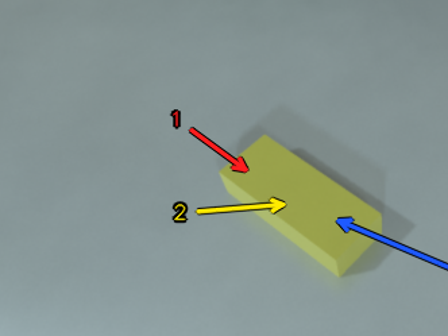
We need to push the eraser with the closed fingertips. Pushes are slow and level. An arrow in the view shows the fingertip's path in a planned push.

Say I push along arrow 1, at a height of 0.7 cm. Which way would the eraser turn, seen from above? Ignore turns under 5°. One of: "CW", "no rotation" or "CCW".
no rotation
